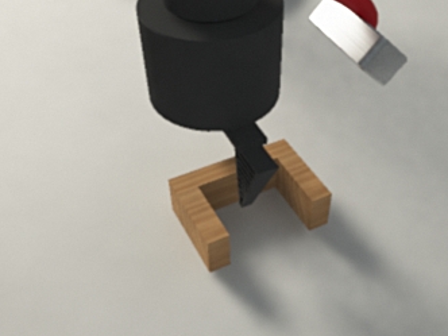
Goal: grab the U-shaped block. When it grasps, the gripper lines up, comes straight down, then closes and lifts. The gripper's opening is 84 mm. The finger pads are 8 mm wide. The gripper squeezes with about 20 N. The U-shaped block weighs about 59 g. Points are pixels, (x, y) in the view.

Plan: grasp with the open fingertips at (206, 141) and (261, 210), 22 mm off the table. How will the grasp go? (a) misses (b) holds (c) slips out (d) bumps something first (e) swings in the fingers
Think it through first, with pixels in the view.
Way in: clear.
The fingers overlap it by 9 mm from their tips.
Width at the pads: 15 mm
Once gripped, the pads press on it head-on.
Weight: about 59 g
Center of mass: (243, 194), 17 mm horizontally from the middle of where it's gripped
The pads can hold that.
Answer: b
